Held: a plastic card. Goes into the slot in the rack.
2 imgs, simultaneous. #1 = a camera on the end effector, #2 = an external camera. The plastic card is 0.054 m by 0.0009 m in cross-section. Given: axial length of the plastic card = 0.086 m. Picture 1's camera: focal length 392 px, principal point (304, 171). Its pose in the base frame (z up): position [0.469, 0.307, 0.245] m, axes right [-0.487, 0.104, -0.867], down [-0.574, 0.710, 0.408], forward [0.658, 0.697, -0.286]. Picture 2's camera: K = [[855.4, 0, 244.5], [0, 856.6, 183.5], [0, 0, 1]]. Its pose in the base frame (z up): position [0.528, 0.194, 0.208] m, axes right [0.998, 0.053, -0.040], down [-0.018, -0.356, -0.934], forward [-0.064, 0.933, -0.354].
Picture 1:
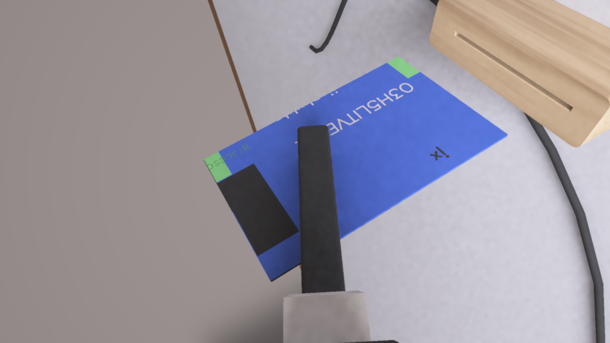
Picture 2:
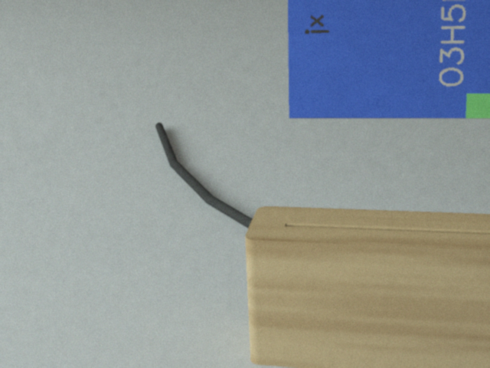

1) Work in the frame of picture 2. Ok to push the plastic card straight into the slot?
Not yet. Tilt the plastic card's rear end 7 degrees towards the camera, pivoting on its leading end. Roll it 3 degrees clockwise, as seen from its rear end. Shift the plastic card 1.2 mm left. Then push it straight in.
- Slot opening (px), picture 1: (507, 67)
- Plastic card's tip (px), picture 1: (447, 91)
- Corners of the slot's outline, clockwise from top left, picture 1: (457, 32), (569, 106), (567, 109), (456, 36)
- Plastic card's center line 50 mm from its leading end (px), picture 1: (329, 158)
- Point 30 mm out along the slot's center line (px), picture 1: (446, 95)
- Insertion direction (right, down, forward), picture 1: [0.87, -0.41, 0.29]
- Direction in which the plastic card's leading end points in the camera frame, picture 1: [0.85, -0.48, 0.19]
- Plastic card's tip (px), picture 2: (403, 118)
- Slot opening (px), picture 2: (395, 228)
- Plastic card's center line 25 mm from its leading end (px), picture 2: (405, 10)
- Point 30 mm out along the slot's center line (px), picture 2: (398, 112)
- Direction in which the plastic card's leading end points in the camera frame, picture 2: [0.02, 0.97, 0.24]
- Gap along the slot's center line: 28.7 mm
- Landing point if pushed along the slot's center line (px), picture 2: (400, 229)
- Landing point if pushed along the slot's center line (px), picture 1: (505, 65)

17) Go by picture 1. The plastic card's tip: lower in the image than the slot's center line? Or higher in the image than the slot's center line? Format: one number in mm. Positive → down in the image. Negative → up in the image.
-1.2

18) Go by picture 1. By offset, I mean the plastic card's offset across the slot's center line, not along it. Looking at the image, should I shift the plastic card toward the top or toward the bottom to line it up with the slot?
Shift it toward the bottom of the image.
